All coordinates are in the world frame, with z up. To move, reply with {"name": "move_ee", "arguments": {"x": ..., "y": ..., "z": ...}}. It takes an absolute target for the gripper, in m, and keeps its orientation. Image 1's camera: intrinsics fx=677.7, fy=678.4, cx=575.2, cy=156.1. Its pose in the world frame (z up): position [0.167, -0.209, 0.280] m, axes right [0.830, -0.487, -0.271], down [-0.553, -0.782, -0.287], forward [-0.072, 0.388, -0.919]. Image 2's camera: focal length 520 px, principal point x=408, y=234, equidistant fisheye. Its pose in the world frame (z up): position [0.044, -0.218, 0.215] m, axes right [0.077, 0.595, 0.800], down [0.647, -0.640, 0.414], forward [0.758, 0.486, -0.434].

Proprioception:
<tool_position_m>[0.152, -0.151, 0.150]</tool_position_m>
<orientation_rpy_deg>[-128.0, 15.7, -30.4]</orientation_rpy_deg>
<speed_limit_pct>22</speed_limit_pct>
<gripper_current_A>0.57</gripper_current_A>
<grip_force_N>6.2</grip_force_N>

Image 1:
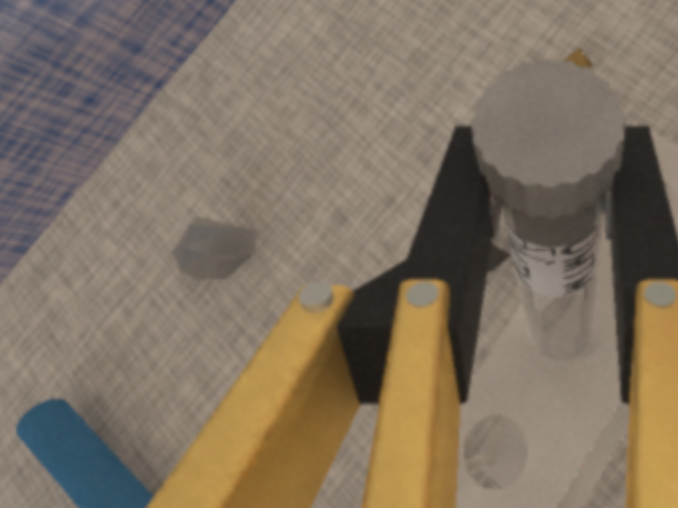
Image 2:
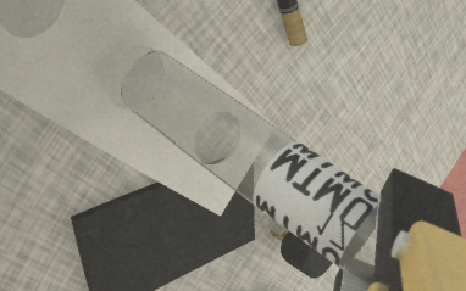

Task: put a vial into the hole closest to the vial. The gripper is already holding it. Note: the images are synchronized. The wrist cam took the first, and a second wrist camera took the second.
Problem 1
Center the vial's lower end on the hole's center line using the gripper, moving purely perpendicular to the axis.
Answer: {"name": "move_ee", "arguments": {"x": 0.153, "y": -0.151, "z": 0.150}}
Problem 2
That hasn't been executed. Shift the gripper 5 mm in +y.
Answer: {"name": "move_ee", "arguments": {"x": 0.152, "y": -0.146, "z": 0.150}}
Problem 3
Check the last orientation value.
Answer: [-128.0, 15.7, -30.4]
